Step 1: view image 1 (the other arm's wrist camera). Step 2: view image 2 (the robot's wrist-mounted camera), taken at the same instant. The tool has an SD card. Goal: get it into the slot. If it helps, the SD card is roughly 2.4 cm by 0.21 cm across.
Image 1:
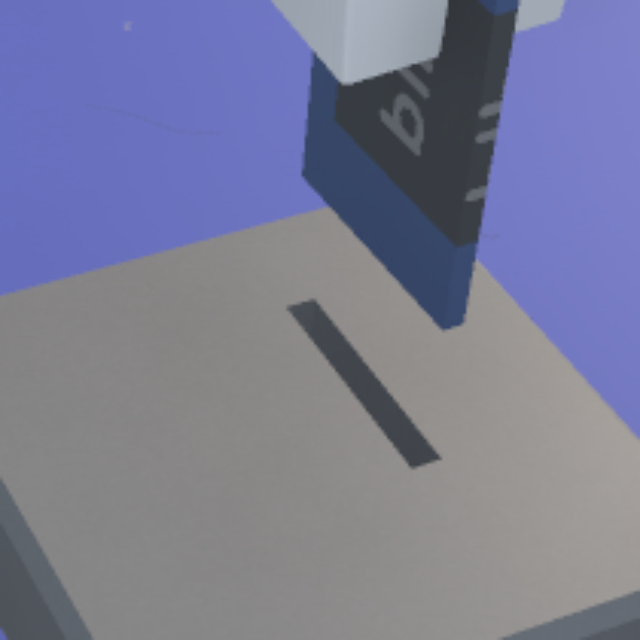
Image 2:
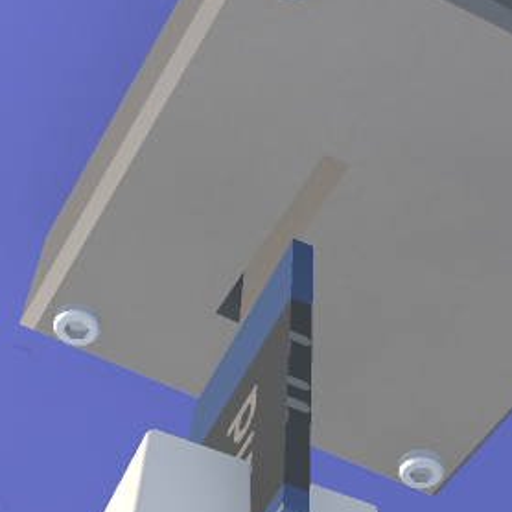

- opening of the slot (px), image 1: [360, 380]
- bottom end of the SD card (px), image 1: [379, 249]
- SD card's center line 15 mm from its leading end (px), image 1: [398, 102]
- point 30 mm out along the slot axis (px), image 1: [384, 93]
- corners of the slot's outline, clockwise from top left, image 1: [286, 307], [314, 298], [441, 459], [411, 468]
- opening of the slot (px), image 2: [280, 242]
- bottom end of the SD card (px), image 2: [250, 329]
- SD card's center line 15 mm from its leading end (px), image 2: [241, 441]
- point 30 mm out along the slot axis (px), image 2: [269, 461]
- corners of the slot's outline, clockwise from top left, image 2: [324, 153], [350, 165], [239, 323], [215, 313]
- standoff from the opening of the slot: 13 mm
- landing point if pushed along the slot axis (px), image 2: [256, 247]
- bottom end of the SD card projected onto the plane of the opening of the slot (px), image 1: [369, 363]
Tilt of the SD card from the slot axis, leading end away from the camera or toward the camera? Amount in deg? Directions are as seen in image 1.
away, 1°
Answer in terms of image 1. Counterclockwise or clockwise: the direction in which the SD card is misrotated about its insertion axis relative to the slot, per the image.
counterclockwise
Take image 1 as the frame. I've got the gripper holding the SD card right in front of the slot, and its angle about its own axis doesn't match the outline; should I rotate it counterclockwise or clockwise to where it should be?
Rotate it 3° clockwise.
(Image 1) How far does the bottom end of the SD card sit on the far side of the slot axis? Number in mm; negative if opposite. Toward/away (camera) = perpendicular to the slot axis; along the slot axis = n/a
+3
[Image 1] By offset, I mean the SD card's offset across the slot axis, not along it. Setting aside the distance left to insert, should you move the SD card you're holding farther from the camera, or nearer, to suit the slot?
Nearer
